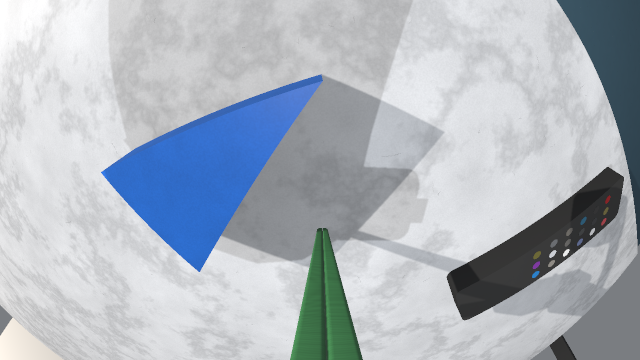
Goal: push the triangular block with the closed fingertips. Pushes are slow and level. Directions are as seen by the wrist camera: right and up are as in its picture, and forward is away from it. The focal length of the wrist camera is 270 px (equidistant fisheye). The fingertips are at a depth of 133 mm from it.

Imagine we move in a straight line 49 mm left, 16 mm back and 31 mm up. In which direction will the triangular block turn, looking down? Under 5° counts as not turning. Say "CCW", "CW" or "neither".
neither

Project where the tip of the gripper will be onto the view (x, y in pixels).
[215, 167]

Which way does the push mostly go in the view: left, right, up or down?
left

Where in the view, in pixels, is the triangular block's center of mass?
[201, 172]
